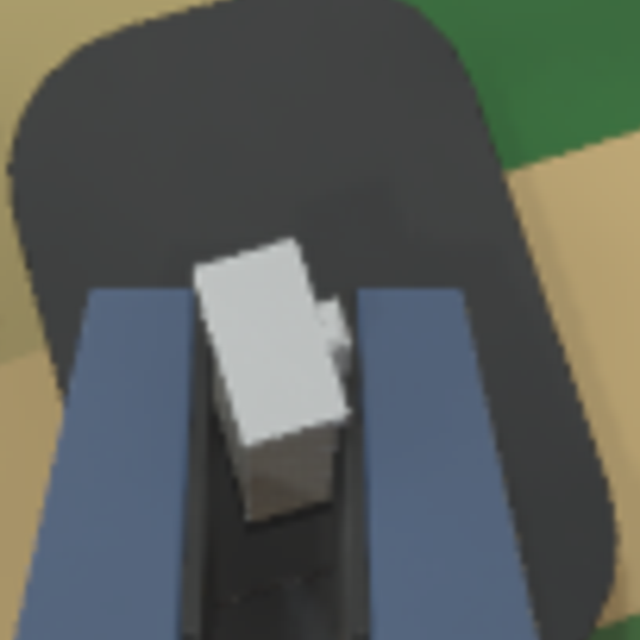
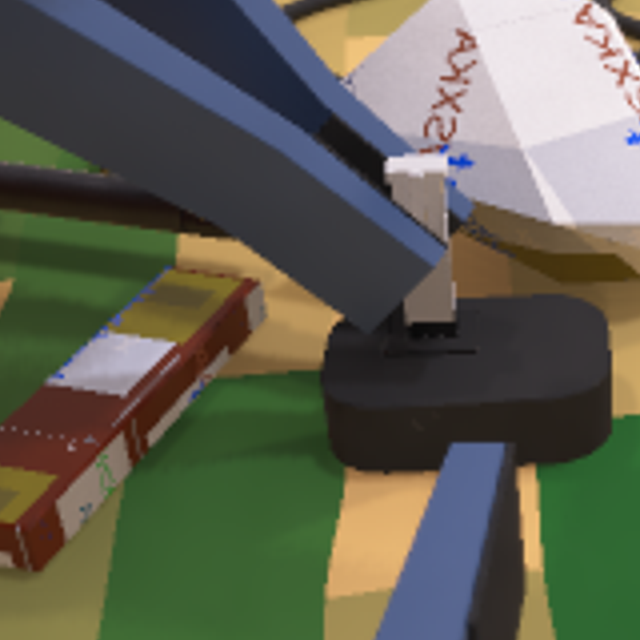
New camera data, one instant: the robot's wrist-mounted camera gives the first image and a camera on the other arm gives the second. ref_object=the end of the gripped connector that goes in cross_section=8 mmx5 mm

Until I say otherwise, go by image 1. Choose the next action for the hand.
It's lined up and straight, so slide it straight in.
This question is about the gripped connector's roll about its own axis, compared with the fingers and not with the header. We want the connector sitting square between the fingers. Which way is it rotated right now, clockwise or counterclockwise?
Right now it's rotated counterclockwise, by 16°.
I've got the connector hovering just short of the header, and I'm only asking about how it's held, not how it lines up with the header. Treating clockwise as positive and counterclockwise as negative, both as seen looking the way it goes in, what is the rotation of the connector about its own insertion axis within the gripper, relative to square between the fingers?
-16°
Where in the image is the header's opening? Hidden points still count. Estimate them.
(270, 456)
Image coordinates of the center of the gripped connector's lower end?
(270, 447)
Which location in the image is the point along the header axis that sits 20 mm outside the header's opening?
(270, 389)
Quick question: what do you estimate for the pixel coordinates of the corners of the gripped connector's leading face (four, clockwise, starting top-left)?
(213, 396), (291, 374), (328, 499), (250, 522)
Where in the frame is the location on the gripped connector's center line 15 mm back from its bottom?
(270, 397)
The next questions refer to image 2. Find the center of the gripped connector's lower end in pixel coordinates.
(431, 315)
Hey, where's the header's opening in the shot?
(432, 329)
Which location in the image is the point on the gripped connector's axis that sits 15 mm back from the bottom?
(423, 239)
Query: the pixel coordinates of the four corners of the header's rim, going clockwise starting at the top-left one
(408, 321), (458, 319), (456, 337), (406, 339)
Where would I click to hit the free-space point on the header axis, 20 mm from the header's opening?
(422, 228)
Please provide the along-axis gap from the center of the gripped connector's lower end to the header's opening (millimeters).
2.9
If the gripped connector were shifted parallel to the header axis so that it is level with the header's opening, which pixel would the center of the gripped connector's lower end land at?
(432, 329)
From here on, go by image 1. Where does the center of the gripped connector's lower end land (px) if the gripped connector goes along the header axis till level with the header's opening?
(271, 456)
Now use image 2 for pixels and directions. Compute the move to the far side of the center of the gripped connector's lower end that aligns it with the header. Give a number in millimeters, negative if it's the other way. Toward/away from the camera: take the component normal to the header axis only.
0.0
